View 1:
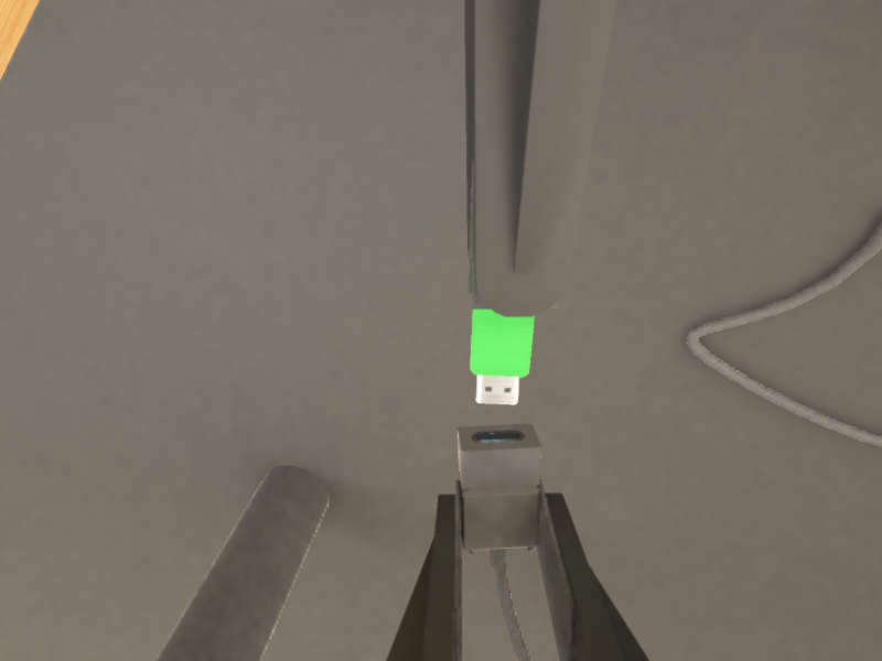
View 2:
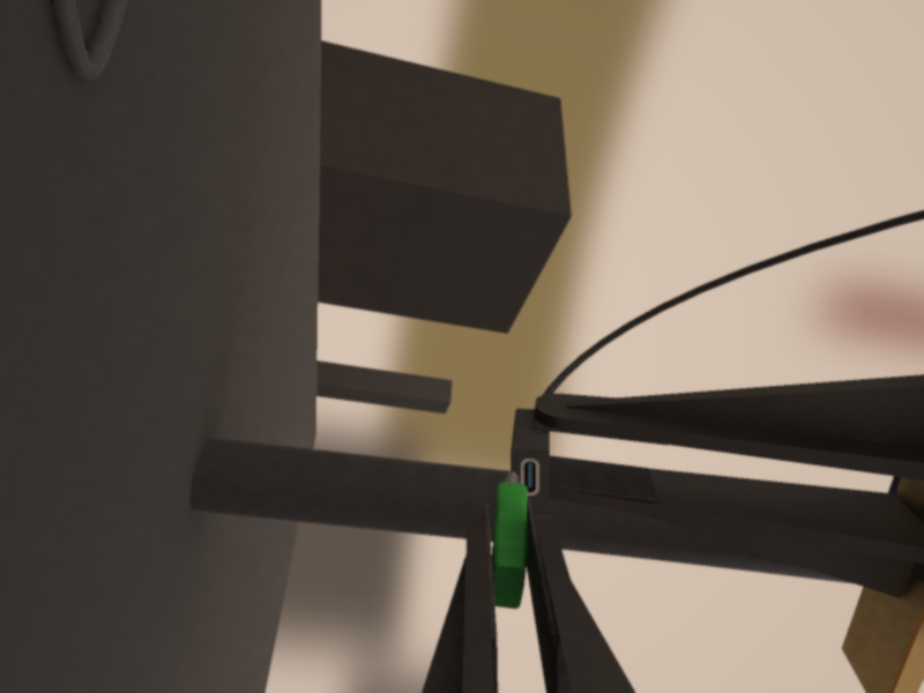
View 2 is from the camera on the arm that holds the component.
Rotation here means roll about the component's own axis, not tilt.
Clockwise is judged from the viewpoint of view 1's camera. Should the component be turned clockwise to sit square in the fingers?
No

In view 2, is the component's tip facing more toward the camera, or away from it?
Away

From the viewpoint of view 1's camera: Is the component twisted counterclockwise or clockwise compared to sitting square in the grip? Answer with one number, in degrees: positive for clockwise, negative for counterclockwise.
5
